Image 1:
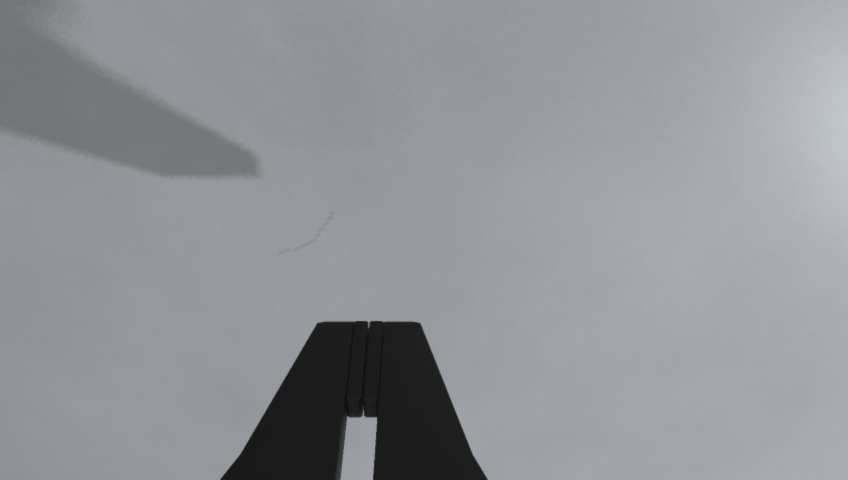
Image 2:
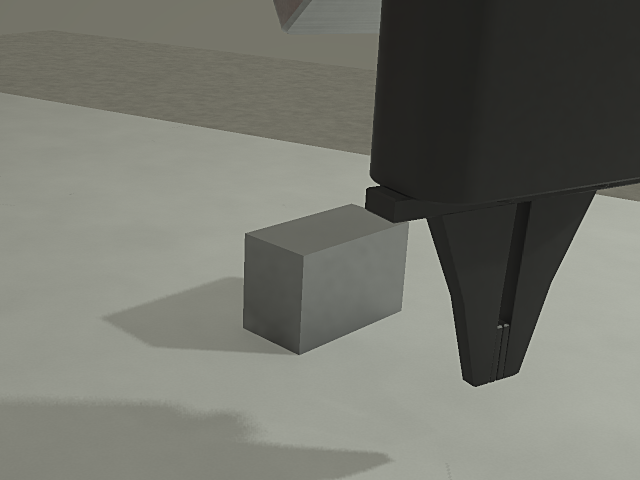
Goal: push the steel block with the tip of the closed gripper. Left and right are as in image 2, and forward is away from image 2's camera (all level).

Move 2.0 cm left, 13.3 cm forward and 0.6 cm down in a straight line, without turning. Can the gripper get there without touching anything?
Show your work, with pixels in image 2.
Path of the gripper's tip: (490, 378) to (387, 241)
Height above the table: 2.8 cm to 2.2 cm
After 10.1 cm, a finger hits the steel block at (379, 231).
Answer: No.
